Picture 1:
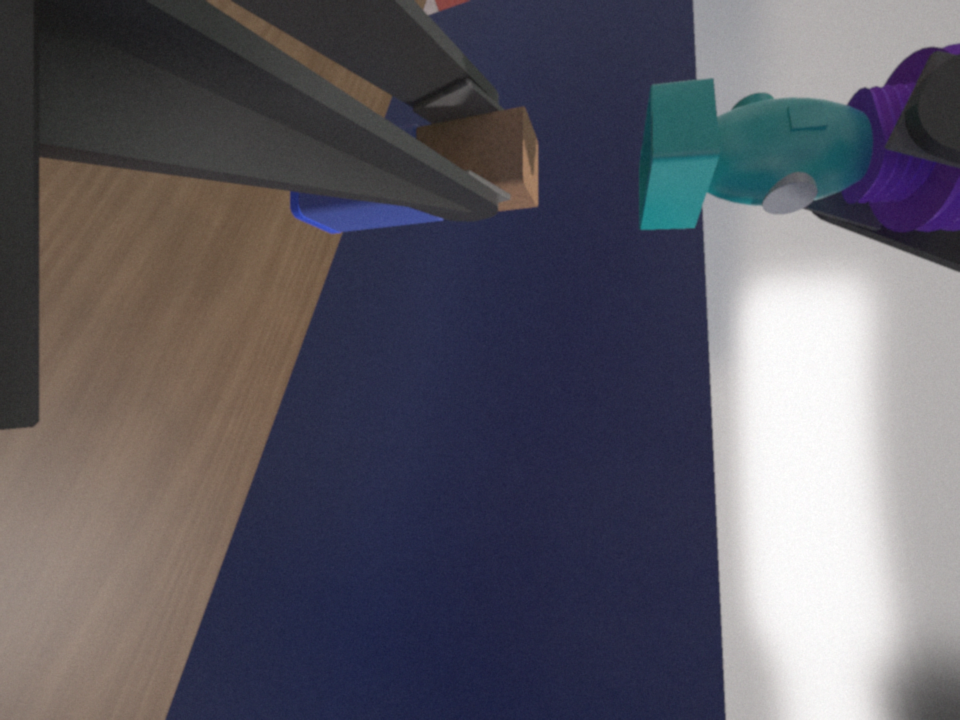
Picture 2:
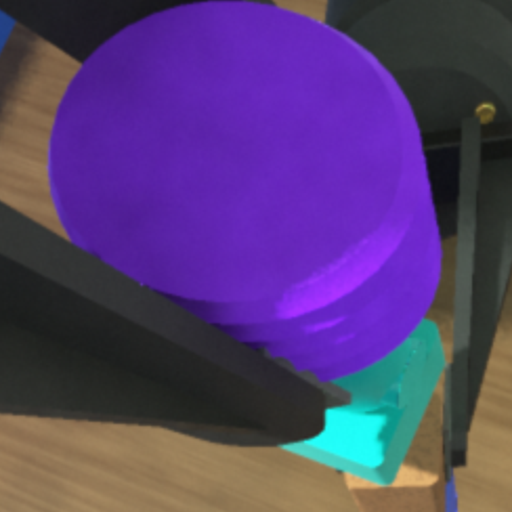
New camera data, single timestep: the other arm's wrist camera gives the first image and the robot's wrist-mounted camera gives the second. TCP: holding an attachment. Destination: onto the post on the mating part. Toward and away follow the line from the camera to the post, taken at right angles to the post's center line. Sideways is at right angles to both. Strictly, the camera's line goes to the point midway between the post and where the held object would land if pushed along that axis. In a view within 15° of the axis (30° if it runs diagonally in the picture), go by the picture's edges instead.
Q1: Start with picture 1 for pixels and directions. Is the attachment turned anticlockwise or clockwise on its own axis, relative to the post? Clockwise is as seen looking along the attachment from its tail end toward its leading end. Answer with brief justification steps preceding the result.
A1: Across its leading end, its midline runs from (639, 197) to (651, 117)
Matched to the post, that would run from (639, 181) to (651, 137)
So it's rolled about 23° clockwise
Final answer: clockwise
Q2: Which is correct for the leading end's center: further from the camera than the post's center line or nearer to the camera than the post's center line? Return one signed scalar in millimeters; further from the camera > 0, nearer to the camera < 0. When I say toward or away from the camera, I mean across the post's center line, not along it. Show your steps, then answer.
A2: Picture 1: leading end at (644, 161), post at (531, 160)
Picture 2: leading end at (356, 401), post at (392, 440)
Let g be the gap along the axis, d the offset away from picture 1's camera, and s the offset downward in picture 1
s ≈ 4.4 mm
In picture 1 it looks 29.2 mm out along the axis: 0.98 g + 0.18 d = 29.2
In picture 2 it looks 8.8 mm out along the axis: 0.36 g - 0.93 d - 0.12 s = 8.8
Solving: g = 29.5 mm, d = 1.4 mm
Final answer: +1.4
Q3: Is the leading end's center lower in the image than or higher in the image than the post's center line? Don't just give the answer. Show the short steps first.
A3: Leading end at (644, 161), post at (531, 160)
Gap along the axis ≈ 29.5 mm
Pushed straight on, it lands at (533, 177)
Its miss has a component of 17.2 px toward the bottom of the picture
Scale that way ≈ 3.89 px/mm
Offset = 17.2 / 3.89 = 4.4 mm
Final answer: lower
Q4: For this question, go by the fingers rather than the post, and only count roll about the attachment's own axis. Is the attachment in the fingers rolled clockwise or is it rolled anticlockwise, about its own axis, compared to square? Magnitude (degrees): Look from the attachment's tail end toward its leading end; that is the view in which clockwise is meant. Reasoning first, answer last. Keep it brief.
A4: Across its leading end, its midline runs from (639, 197) to (651, 117)
Square in the fingers, that would run from (639, 181) to (651, 136)
So it's rolled about 23° clockwise
Final answer: 23° clockwise
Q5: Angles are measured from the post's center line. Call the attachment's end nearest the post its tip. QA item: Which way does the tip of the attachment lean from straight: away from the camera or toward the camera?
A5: The tip leans 2° toward the camera.
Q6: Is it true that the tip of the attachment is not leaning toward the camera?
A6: No
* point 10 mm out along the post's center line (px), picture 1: (567, 154)
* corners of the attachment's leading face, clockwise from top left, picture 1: (651, 81), (651, 158), (638, 232), (639, 164)
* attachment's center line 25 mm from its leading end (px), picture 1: (752, 153)
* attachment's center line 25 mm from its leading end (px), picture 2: (327, 348)
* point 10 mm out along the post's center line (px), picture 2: (387, 423)
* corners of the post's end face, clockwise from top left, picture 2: (347, 397), (441, 391), (438, 484), (344, 488)
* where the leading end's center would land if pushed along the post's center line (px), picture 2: (376, 455)
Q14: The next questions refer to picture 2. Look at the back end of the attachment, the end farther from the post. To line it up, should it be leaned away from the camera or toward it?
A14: Away
